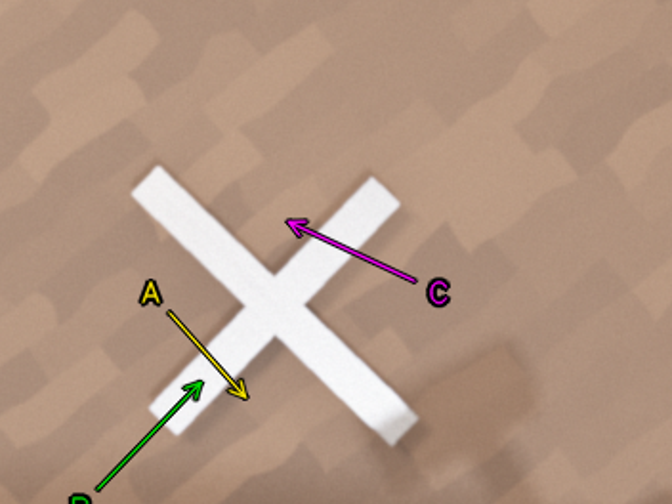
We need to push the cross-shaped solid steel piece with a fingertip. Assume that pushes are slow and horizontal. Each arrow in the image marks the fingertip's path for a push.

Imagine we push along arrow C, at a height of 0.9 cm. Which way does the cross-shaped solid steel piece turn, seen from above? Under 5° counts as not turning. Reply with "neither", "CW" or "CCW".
CCW
